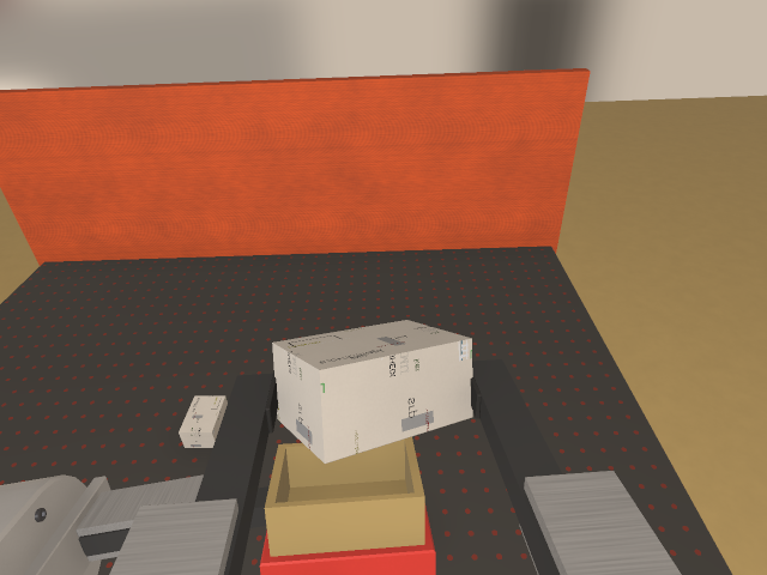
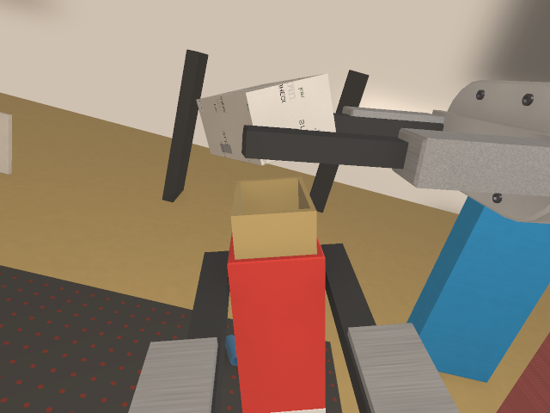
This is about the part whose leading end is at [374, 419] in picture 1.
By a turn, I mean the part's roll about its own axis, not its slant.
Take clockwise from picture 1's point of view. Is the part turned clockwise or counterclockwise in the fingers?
counterclockwise
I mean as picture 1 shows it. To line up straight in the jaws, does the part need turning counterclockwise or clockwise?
clockwise
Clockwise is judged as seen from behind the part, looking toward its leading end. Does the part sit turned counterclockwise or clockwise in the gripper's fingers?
counterclockwise
